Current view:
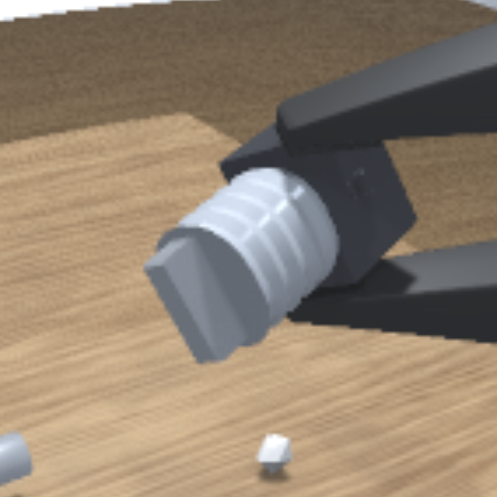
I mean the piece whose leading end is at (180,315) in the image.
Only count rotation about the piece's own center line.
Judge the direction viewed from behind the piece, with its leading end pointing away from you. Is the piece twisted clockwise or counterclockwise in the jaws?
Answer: Clockwise
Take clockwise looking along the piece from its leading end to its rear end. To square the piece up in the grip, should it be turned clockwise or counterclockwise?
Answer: Clockwise
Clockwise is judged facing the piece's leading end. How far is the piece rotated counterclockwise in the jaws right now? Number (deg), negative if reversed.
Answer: 31
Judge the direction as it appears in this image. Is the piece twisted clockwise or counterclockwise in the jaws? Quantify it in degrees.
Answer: Counterclockwise, 31 degrees
